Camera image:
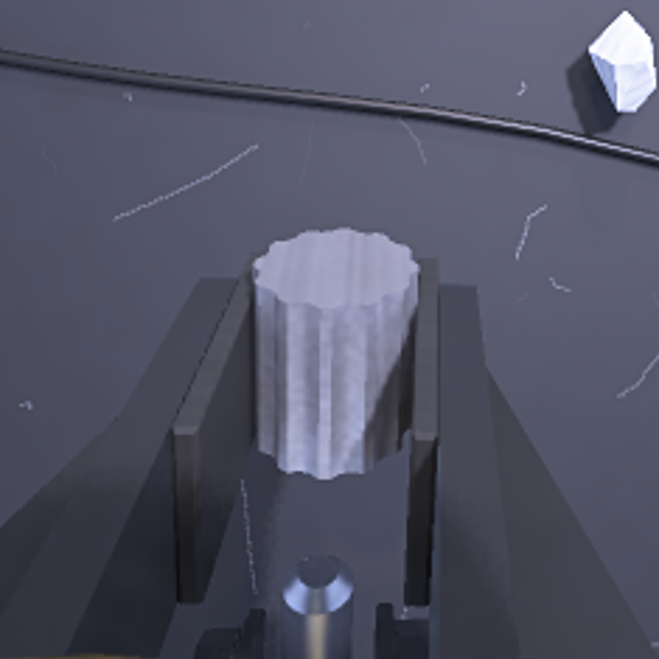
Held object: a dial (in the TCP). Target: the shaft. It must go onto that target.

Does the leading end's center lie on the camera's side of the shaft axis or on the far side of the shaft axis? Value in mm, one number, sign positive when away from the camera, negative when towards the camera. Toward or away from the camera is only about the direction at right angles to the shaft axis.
+0.8
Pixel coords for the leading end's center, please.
(333, 422)
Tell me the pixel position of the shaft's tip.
(318, 571)
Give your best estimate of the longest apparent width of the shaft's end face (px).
41 px
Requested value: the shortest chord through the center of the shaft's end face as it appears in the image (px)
33 px
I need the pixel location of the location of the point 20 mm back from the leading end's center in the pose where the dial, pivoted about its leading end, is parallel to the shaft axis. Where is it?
(336, 267)
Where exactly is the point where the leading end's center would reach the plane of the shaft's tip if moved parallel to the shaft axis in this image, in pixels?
(331, 564)
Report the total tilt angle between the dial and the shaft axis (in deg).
0°
